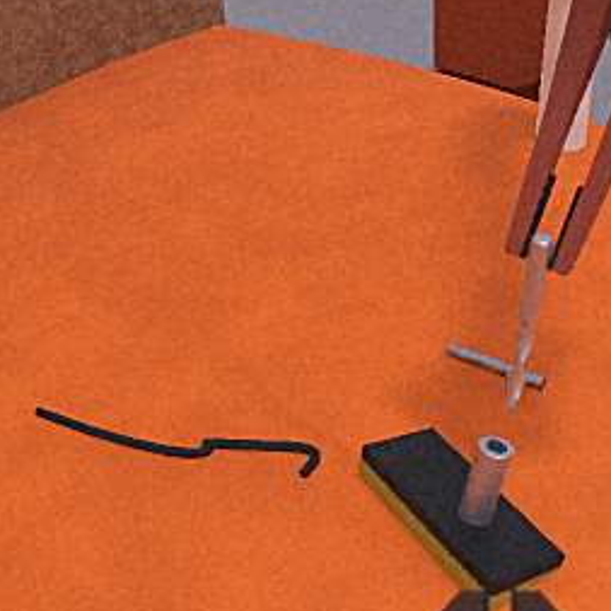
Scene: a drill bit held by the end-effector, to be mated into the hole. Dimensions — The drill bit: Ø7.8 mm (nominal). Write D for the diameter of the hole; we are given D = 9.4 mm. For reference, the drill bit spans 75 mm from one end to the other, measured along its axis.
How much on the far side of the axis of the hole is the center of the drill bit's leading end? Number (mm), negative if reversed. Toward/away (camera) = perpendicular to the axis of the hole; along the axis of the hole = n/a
-6
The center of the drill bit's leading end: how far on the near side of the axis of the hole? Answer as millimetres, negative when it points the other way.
6
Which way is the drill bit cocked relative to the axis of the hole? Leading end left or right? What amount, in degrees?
right, 5°
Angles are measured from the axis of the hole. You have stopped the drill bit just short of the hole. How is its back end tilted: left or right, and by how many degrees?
Left, 5°
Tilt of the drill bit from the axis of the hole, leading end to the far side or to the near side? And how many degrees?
far side, 8°
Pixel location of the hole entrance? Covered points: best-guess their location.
x=496, y=446
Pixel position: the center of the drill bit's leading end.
x=509, y=406
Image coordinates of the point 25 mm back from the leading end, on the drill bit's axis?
x=519, y=355
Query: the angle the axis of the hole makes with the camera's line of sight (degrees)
56°
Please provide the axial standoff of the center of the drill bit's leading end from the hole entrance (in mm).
25 mm
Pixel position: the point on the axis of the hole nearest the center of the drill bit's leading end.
x=512, y=398
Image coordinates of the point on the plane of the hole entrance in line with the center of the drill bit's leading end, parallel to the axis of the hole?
x=493, y=454
